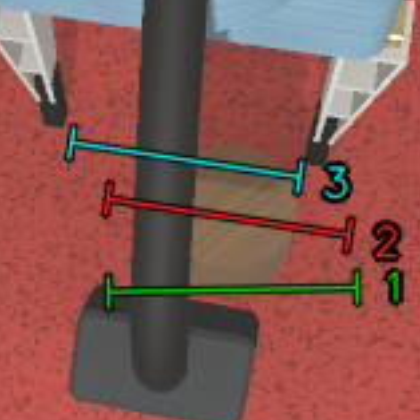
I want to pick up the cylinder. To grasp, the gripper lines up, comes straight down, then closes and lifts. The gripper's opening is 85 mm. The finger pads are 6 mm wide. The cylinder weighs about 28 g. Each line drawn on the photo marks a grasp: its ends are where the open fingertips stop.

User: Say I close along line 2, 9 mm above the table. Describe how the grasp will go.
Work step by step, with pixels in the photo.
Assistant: Open fingertips: (107, 199) and (348, 235)
Way in: clear.
The fingers overlap it by 23 mm from their tips.
Width at the pads: 42 mm
Once gripped, the pads press on it about 5° from head-on.
Weight: about 28 g
Center of mass: (229, 222), 4 mm horizontally from the middle of where it's gripped
The pads can hold that.
Answer: It's held firmly, and lifts cleanly.
